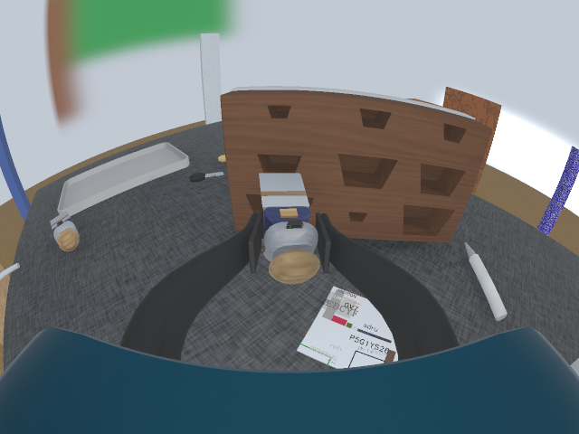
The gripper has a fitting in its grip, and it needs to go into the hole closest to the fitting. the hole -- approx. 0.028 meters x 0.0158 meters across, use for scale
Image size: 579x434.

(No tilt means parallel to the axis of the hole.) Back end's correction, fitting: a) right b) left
b
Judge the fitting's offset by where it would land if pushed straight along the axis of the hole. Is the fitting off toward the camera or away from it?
away
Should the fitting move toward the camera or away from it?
toward
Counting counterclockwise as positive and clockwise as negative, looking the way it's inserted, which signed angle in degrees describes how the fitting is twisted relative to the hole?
-7°
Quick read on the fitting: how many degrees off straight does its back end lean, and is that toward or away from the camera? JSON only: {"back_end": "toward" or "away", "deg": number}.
{"back_end": "away", "deg": 12}
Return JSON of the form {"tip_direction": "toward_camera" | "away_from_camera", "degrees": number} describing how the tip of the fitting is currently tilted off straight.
{"tip_direction": "toward_camera", "degrees": 12}
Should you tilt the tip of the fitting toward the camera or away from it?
away
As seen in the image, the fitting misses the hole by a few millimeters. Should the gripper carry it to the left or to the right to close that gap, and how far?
To the left, 2.3 mm
